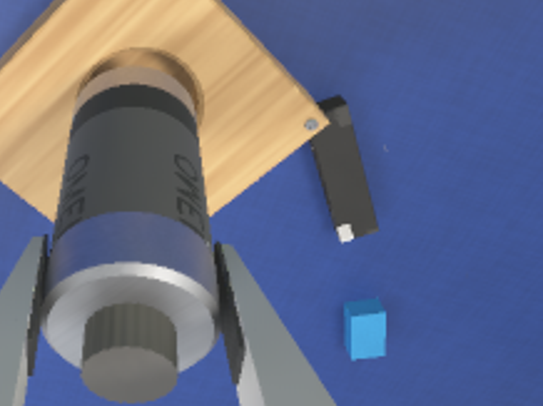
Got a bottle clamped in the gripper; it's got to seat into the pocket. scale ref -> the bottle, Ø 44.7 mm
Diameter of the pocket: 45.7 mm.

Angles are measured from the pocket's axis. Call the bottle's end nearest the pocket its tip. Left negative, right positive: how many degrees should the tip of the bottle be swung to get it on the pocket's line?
-3°
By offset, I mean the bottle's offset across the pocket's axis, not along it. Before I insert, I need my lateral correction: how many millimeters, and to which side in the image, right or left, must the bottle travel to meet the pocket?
2.3 mm, right
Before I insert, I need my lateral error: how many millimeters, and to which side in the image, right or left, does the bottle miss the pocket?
2.3 mm, left
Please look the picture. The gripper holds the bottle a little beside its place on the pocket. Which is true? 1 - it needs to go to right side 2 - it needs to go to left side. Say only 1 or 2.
1
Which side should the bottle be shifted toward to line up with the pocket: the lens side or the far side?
the far side
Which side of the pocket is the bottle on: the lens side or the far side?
the lens side
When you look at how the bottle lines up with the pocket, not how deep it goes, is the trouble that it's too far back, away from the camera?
No
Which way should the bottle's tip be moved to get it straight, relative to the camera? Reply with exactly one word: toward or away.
away
